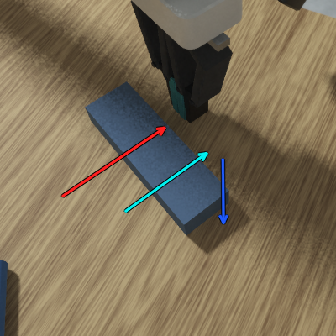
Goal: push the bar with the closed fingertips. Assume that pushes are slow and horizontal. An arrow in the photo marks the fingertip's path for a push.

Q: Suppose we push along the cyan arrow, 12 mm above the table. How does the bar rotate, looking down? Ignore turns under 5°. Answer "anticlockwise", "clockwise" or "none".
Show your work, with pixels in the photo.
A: The push goes from (125, 211) to (206, 153).
In the photo, it goes mostly right.
The center of mass is at (154, 153).
The push's line passes below the center of mass.
Pushing right, below the center of mass, turns it counterclockwise.
Answer: anticlockwise
